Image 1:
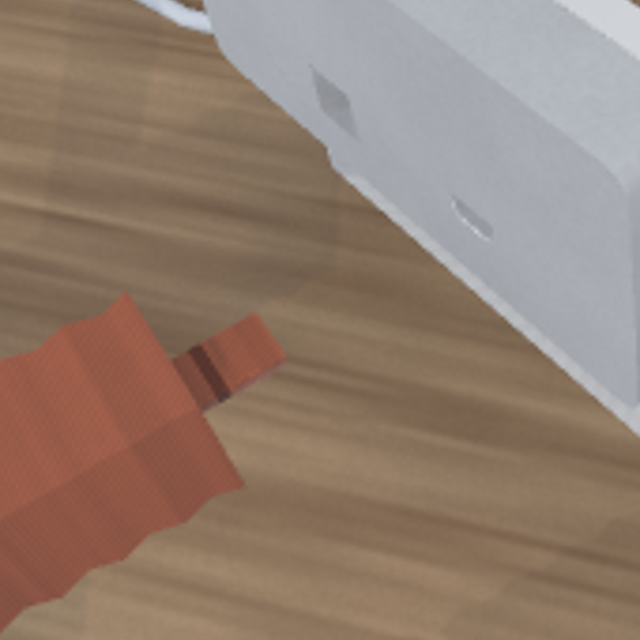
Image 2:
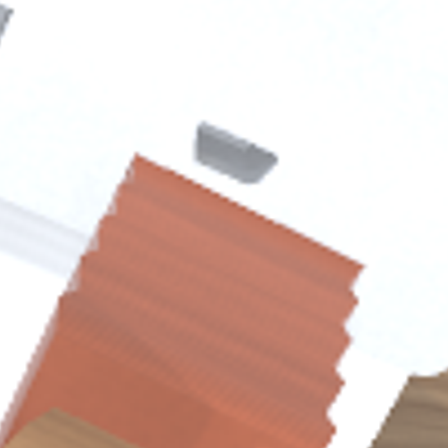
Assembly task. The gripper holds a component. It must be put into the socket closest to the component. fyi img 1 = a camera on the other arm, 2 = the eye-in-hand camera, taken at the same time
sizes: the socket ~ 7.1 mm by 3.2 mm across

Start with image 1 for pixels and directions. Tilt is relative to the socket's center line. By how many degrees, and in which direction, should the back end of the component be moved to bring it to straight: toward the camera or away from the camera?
7°, toward the camera

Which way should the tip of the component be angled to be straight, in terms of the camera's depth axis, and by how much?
Away from the camera, 7°

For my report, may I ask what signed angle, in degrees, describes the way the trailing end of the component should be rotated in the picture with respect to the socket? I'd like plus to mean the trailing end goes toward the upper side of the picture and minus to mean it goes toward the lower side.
-5°

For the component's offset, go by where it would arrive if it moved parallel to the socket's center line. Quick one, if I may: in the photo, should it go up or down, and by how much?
Down, 1 mm

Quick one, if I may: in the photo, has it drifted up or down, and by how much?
Up, 1 mm

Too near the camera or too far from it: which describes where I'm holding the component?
Too far from it.

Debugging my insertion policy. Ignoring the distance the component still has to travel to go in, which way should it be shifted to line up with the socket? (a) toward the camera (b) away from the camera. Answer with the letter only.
a
